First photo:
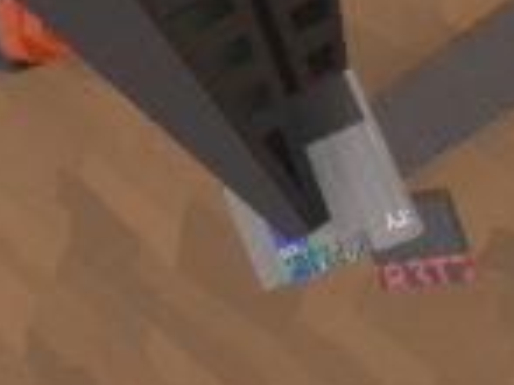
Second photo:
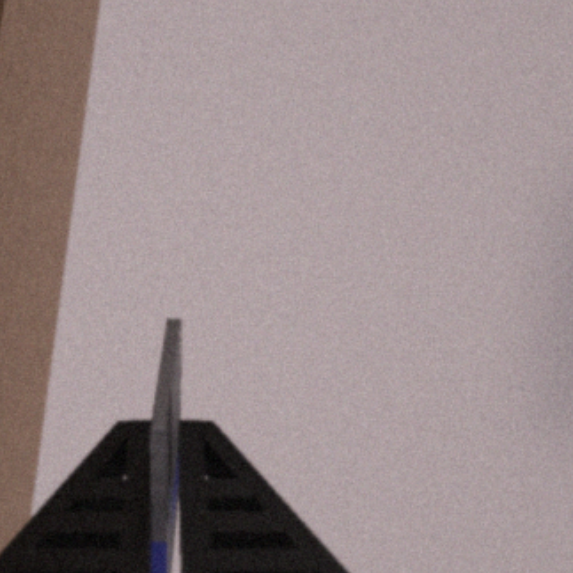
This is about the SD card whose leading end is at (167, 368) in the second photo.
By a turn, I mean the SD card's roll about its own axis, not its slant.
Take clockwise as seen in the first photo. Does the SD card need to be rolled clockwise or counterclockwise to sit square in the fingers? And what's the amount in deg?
4.9° counterclockwise

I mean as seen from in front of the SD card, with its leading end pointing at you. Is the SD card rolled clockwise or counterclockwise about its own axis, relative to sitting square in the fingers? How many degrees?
4.9° clockwise
